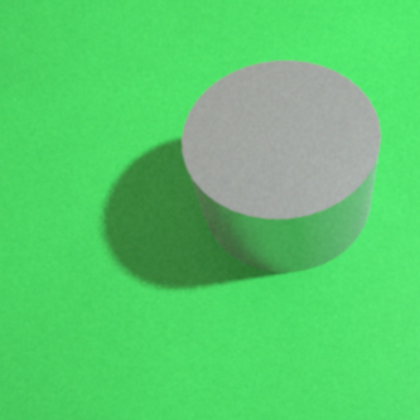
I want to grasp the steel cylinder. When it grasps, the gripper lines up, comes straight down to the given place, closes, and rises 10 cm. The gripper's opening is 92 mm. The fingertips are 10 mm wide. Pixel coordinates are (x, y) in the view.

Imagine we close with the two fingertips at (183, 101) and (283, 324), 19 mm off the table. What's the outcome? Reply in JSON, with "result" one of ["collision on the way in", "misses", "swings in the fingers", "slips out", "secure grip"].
{"result": "slips out"}
